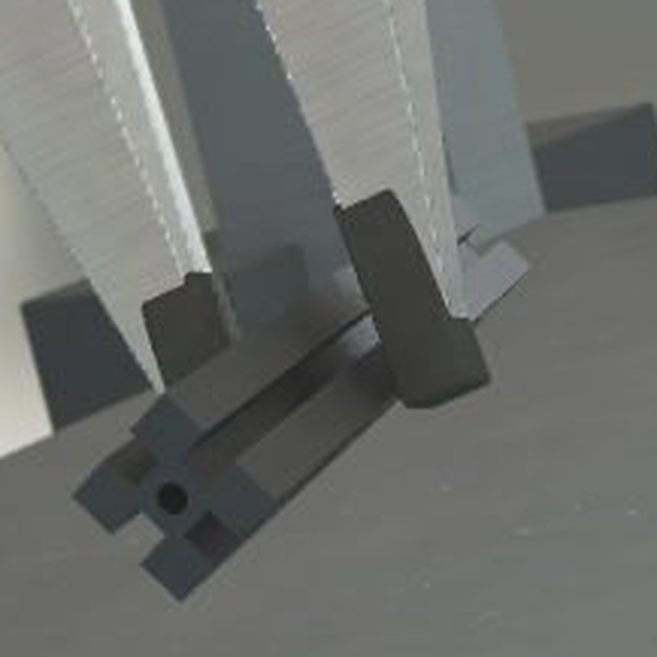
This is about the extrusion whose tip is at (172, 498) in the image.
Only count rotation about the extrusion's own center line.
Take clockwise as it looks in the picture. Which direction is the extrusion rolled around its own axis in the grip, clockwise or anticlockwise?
Anticlockwise
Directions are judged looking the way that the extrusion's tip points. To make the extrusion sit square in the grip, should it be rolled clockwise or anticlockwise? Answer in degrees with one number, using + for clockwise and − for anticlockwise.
-22
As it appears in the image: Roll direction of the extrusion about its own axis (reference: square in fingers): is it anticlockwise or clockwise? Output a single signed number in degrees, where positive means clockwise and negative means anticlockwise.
-22
